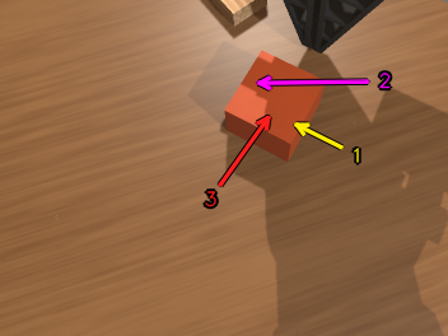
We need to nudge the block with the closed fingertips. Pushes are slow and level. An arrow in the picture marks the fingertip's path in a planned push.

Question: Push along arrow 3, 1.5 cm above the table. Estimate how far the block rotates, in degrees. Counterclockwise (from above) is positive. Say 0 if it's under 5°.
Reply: 0
